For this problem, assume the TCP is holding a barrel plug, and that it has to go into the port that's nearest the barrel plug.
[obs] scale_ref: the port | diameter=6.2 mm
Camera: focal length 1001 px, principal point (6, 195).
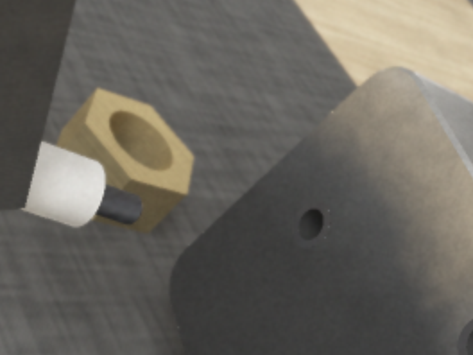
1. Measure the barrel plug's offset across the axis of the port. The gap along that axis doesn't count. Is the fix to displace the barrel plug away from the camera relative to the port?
No
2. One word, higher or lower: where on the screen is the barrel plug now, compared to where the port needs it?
lower
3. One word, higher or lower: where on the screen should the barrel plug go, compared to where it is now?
higher
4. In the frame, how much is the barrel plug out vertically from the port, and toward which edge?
8.4 mm, toward the bottom edge
